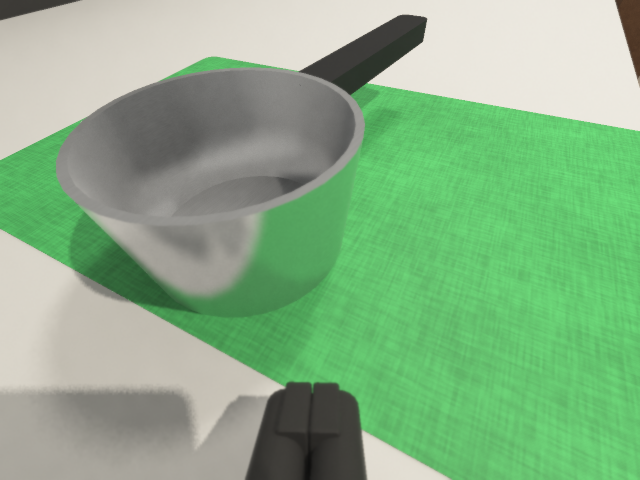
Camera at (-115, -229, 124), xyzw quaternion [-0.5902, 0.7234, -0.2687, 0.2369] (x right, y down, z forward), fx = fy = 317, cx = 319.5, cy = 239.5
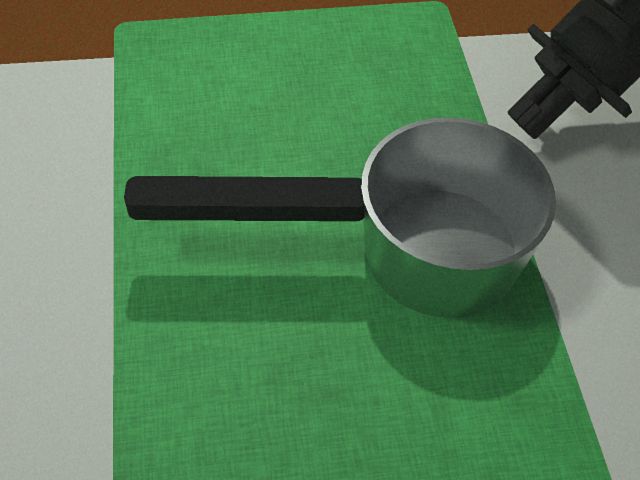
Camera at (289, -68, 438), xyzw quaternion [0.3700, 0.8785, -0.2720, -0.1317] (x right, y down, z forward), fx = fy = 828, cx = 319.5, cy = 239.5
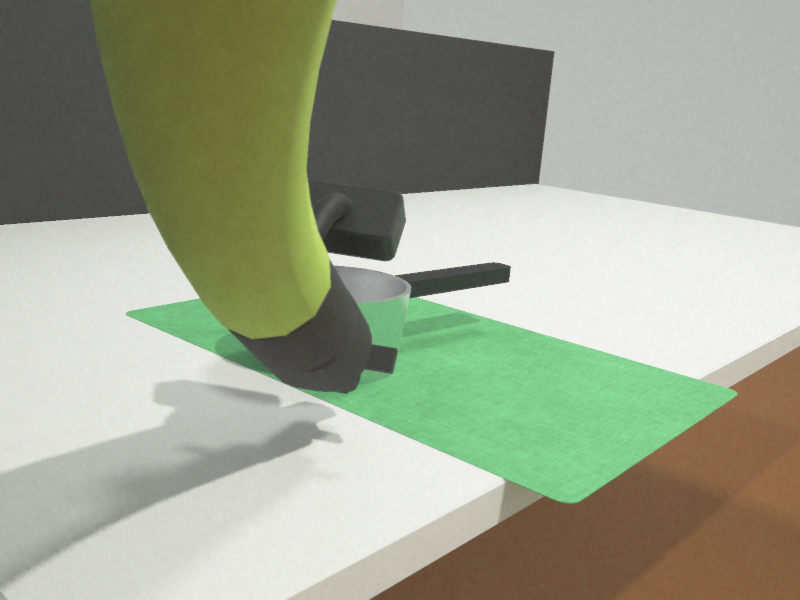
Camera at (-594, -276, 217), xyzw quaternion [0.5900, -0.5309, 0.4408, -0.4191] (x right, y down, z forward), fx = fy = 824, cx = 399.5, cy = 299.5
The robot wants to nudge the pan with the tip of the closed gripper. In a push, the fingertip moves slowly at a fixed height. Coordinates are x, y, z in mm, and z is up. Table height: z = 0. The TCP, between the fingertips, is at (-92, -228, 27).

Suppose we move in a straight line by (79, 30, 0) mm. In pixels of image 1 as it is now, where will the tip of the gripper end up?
(211, 231)

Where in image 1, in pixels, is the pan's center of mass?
(254, 184)

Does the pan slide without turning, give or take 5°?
No

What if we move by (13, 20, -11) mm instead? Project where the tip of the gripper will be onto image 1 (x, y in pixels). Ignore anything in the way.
(245, 397)

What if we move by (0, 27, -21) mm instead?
(232, 454)
